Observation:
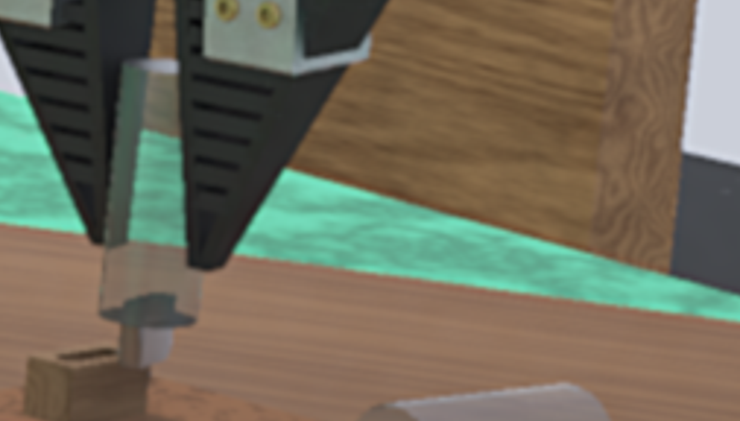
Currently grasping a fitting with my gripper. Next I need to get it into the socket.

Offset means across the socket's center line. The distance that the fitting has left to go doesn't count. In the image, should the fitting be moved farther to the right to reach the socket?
No
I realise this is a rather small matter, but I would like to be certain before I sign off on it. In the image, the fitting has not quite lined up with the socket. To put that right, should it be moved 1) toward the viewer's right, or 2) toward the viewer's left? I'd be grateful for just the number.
2
